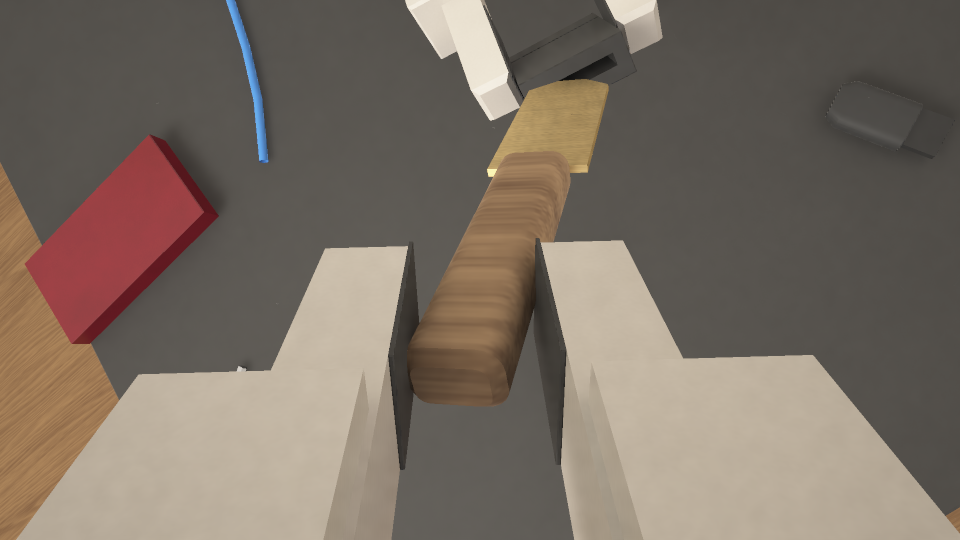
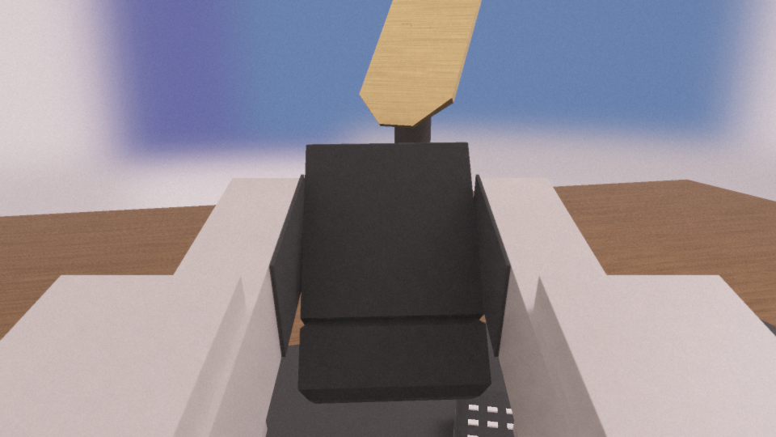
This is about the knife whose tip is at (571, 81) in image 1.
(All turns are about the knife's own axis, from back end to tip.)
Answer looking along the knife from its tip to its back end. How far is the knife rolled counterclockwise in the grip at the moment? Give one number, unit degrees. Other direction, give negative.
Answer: -9

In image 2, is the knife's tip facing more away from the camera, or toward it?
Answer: toward

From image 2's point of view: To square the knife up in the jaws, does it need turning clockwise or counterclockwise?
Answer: counterclockwise

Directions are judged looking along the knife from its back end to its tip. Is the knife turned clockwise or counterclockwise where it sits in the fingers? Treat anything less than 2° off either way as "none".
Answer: counterclockwise
